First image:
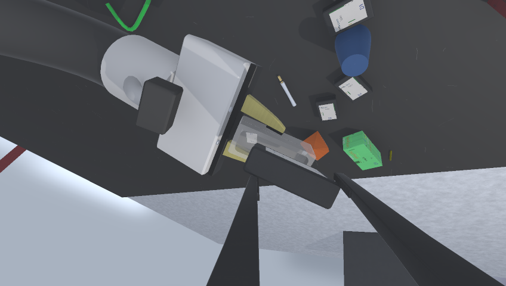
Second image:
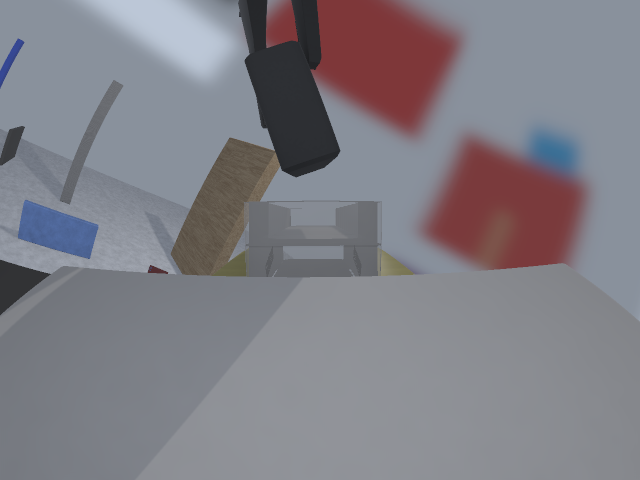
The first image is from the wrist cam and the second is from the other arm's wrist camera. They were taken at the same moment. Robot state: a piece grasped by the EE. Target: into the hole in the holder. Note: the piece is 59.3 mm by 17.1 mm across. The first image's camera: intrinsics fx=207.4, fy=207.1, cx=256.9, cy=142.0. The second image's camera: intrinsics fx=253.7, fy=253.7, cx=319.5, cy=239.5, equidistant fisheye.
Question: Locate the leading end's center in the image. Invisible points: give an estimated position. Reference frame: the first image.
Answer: (285, 167)
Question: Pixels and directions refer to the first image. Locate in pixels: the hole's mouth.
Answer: (271, 154)
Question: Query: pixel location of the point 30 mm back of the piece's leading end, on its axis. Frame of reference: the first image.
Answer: (290, 175)
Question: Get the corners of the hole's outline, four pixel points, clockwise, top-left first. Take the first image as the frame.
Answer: (242, 129), (310, 158), (298, 176), (233, 149)
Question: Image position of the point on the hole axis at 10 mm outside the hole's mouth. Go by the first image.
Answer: (271, 159)
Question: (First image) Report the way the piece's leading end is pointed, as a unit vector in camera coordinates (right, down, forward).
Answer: [0.04, -0.06, 1.00]
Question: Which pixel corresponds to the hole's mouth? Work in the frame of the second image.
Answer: (313, 206)
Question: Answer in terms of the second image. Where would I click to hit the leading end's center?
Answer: (310, 169)
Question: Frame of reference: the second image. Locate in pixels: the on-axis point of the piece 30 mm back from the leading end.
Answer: (286, 99)
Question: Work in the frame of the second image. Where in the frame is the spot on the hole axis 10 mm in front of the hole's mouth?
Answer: (313, 176)
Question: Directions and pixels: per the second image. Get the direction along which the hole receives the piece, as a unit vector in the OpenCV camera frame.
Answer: [0.00, 0.99, 0.10]
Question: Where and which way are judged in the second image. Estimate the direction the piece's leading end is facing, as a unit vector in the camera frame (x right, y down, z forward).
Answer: [0.32, 0.92, 0.23]
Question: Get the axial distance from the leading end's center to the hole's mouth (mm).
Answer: 14.5 mm
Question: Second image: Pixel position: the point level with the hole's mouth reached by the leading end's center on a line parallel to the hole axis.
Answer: (311, 207)
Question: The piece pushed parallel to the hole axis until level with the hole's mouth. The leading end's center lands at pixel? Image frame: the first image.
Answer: (284, 158)
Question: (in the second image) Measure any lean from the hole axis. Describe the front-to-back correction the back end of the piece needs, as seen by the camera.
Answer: Leaning away from the camera
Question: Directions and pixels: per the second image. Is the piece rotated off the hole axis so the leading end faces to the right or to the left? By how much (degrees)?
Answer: Right, 19°
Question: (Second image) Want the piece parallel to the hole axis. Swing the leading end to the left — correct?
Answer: Yes
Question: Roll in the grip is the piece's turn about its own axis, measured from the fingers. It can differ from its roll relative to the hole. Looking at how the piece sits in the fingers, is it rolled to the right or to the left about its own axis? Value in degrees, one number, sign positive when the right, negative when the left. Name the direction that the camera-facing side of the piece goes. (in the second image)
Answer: -26
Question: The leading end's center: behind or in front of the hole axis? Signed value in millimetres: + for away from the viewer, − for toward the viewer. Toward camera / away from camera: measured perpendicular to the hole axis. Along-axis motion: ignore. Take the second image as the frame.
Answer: 11.8
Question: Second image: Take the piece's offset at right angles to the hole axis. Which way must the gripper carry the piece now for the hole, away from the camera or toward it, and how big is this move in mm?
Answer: Toward the camera, 11.8 mm.
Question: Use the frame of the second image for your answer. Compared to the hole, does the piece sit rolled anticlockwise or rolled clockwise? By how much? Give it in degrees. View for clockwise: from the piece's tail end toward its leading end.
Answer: 0°
